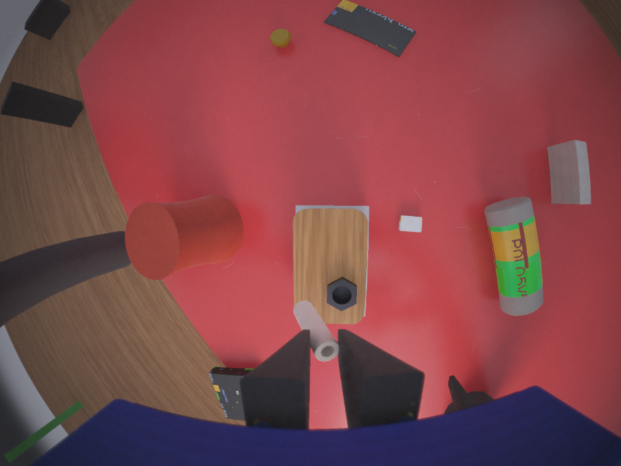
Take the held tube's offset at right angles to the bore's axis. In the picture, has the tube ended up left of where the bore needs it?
Yes
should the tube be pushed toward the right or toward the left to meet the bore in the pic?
toward the right
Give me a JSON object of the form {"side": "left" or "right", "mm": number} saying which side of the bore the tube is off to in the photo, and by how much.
{"side": "left", "mm": 23.7}
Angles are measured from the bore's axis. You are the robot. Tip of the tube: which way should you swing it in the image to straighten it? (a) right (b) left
a
